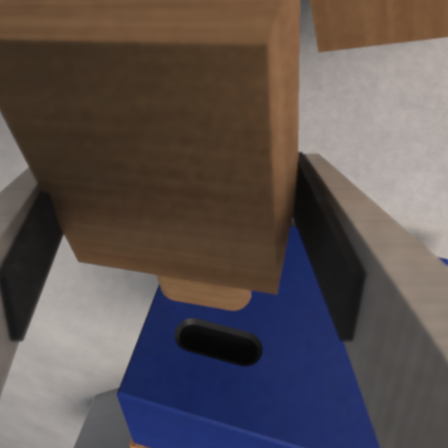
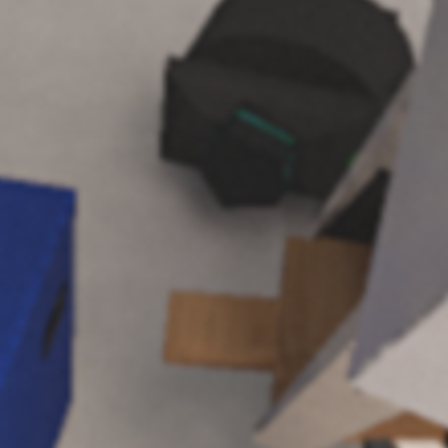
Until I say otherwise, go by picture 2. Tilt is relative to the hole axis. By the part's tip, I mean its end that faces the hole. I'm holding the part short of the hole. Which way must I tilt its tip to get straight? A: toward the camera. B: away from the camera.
B

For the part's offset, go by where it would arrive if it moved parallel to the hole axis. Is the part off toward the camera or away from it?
away

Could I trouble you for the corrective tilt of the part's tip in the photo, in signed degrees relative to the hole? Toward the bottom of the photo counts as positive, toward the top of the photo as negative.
-5°

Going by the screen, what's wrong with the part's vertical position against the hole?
It's high

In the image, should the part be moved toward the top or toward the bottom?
Bottom
